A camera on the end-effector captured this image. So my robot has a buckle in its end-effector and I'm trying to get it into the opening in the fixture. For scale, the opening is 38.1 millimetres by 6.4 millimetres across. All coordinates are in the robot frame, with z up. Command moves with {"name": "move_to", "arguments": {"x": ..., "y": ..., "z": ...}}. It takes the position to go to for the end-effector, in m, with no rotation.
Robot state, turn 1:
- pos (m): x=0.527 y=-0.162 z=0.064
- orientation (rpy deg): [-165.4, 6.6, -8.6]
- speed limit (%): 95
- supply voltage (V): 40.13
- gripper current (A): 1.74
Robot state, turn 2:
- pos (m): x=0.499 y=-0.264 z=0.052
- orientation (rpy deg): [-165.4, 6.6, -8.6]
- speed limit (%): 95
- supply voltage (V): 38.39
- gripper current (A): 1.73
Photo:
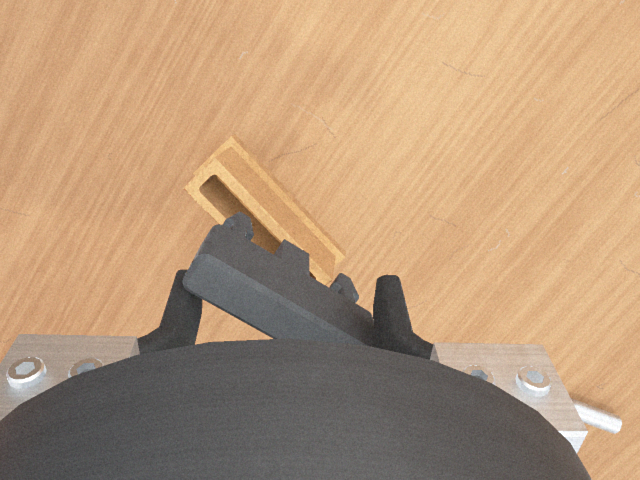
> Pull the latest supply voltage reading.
38.39 V

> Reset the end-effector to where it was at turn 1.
{"name": "move_to", "arguments": {"x": 0.527, "y": -0.162, "z": 0.064}}

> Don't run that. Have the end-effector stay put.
{"name": "move_to", "arguments": {"x": 0.499, "y": -0.264, "z": 0.052}}
